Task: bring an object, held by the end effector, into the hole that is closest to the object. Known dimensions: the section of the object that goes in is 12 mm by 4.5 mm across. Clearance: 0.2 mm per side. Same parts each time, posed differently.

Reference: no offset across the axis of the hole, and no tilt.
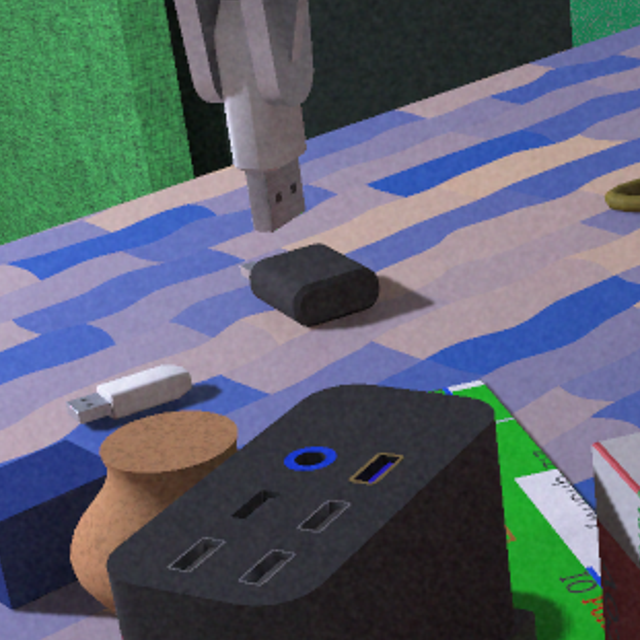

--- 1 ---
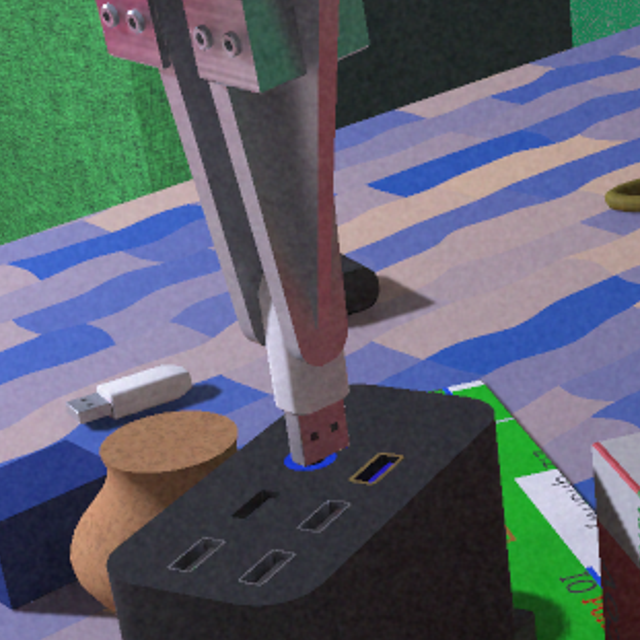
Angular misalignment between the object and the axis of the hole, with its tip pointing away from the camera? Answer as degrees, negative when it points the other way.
0

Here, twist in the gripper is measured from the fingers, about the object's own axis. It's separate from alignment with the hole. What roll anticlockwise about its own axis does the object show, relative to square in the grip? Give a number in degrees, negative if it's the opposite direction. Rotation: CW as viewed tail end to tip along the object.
0

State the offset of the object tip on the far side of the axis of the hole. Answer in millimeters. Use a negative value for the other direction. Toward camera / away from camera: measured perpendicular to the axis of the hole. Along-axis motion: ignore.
2
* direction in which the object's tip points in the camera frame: [0.10, 0.87, 0.49]
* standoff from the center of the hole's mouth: 13 mm

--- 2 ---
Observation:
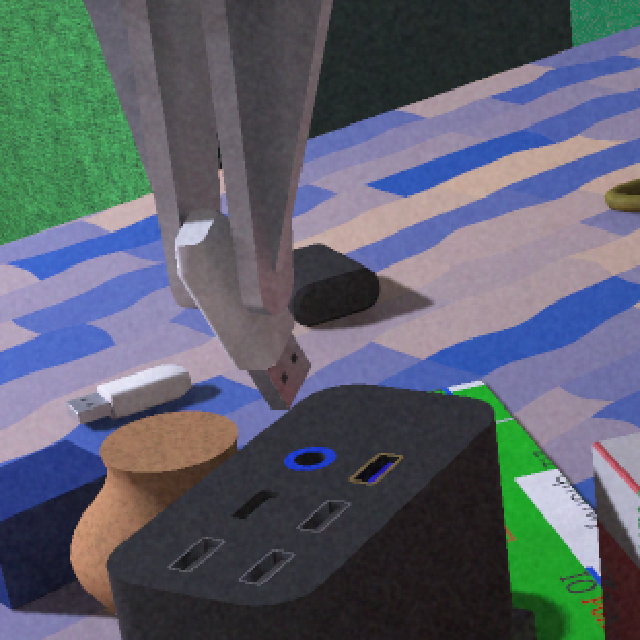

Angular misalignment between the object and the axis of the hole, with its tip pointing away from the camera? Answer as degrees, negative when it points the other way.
17

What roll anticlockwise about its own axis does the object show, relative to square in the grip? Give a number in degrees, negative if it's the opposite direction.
1

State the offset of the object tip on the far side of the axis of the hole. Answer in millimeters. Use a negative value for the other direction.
-4
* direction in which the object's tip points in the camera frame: [0.34, 0.62, 0.71]
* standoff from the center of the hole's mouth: 31 mm

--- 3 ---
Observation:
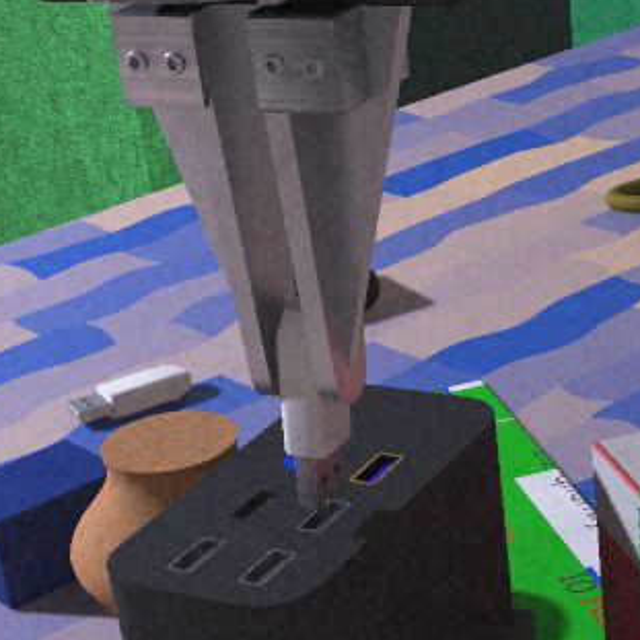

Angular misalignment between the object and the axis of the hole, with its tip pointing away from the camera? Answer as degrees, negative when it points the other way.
2

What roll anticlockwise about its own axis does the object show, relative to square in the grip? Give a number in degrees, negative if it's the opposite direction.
0

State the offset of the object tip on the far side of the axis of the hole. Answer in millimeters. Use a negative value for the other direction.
-2
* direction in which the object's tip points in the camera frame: [0.03, 0.86, 0.51]
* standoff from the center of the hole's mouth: 5 mm

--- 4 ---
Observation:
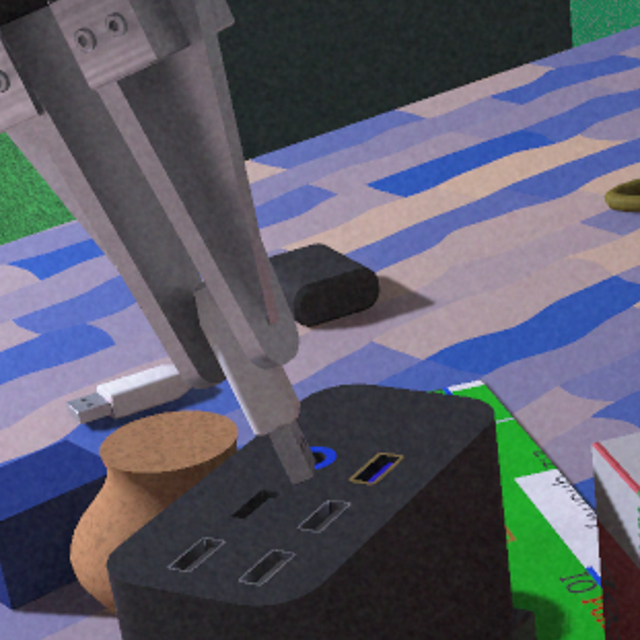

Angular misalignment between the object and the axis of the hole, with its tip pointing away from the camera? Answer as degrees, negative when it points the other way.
-12

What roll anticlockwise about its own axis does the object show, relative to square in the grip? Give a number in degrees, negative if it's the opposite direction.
32

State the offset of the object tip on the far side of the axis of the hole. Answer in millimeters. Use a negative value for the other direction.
-4
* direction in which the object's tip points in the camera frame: [0.41, 0.86, 0.31]
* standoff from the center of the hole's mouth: 12 mm

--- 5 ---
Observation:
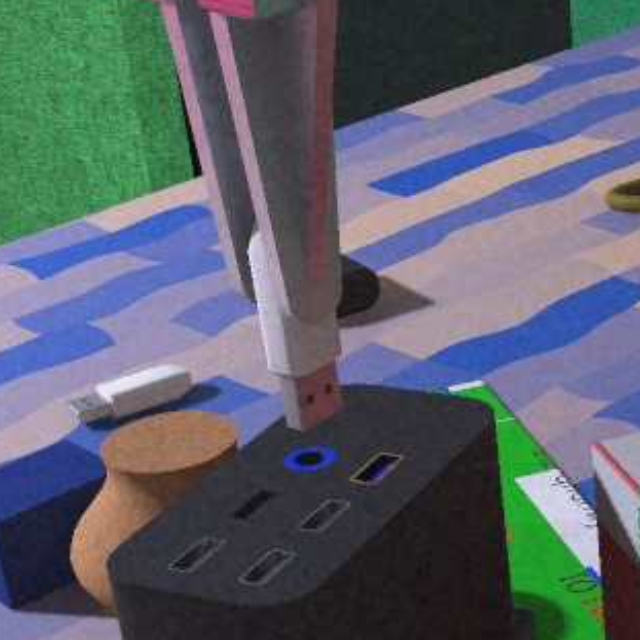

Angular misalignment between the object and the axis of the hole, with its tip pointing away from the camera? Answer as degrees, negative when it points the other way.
-1

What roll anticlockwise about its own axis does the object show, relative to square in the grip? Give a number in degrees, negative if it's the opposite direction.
12

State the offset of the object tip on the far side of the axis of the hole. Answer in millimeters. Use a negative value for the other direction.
-4
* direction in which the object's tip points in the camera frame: [0.12, 0.87, 0.48]
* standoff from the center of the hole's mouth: 24 mm

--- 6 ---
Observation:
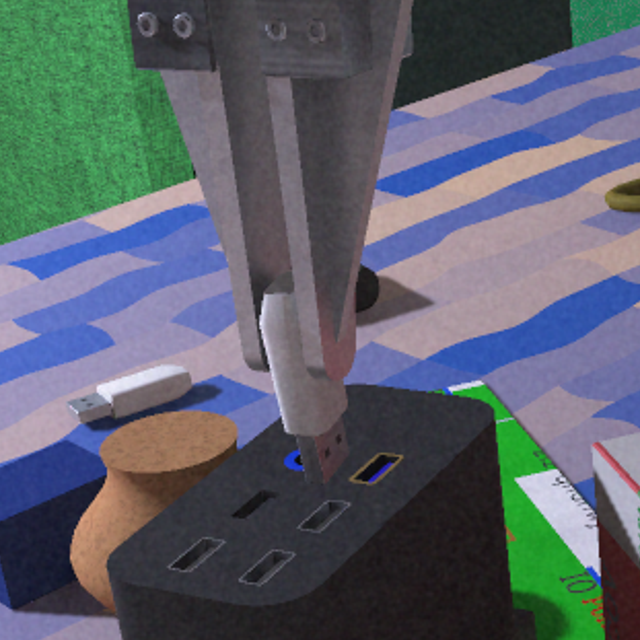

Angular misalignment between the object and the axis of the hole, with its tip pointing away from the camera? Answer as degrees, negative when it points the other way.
5

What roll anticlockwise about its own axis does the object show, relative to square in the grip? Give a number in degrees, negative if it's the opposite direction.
4

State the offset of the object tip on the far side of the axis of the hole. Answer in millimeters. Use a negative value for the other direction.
4
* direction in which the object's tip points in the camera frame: [0.15, 0.81, 0.56]
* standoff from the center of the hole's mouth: 9 mm
